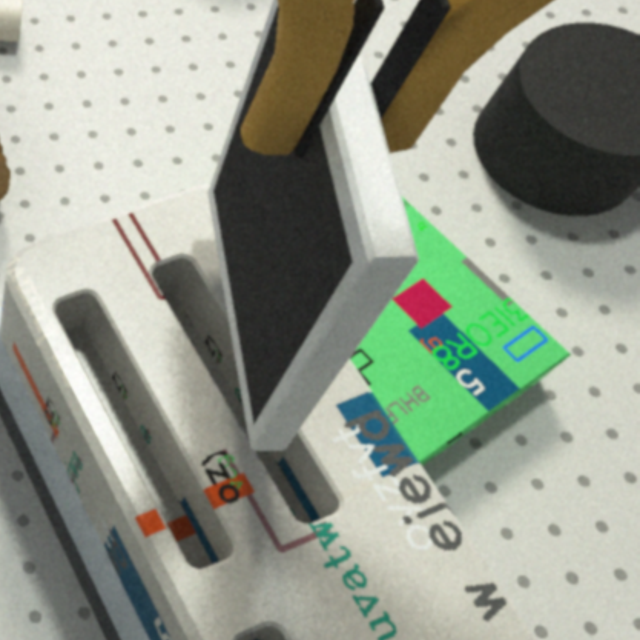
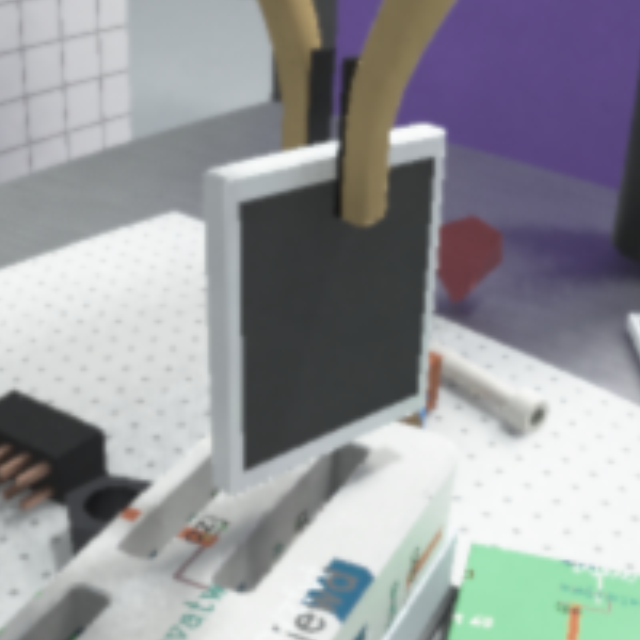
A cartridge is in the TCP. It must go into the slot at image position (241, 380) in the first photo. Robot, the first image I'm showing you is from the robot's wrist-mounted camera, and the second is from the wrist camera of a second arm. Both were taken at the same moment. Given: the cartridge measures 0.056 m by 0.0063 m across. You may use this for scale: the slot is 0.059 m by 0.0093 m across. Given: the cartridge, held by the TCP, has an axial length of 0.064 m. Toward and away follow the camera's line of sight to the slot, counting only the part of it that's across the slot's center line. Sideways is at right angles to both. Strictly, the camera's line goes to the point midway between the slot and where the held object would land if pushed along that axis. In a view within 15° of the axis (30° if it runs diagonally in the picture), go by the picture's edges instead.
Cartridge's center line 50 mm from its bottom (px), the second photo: (332, 218)
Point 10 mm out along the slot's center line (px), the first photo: (254, 358)
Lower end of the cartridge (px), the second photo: (325, 445)
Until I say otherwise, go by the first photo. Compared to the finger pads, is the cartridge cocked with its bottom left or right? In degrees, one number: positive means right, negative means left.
3
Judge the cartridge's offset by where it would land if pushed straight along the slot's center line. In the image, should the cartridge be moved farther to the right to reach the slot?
Yes
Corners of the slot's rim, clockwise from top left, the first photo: (148, 267), (188, 253), (346, 508), (301, 526)
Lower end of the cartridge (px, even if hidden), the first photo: (243, 313)
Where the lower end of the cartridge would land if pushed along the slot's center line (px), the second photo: (323, 490)
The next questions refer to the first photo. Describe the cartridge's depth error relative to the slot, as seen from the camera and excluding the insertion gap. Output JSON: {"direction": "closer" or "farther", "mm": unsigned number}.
{"direction": "farther", "mm": 6.6}
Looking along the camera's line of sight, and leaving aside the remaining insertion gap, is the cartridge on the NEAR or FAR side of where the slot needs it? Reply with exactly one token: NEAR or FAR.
FAR
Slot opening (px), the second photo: (296, 507)
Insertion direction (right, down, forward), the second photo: [-0.02, 0.77, 0.64]
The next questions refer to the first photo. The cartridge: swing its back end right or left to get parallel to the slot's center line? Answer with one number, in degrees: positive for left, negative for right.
-2
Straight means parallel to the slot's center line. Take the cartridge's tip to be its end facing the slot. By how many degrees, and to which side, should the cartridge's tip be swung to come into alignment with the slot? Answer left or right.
2 degrees, left
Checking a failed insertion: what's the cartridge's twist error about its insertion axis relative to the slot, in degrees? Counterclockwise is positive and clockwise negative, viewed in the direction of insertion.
-22°
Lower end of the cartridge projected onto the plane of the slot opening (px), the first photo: (228, 340)
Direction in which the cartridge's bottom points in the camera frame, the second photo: [-0.01, 0.79, 0.61]
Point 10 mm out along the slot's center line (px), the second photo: (297, 468)
